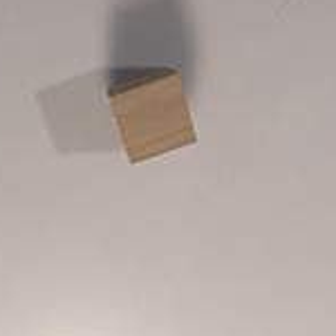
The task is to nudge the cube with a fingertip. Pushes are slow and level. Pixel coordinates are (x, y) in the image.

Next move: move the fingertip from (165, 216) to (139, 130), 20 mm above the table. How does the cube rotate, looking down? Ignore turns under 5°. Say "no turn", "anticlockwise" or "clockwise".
clockwise
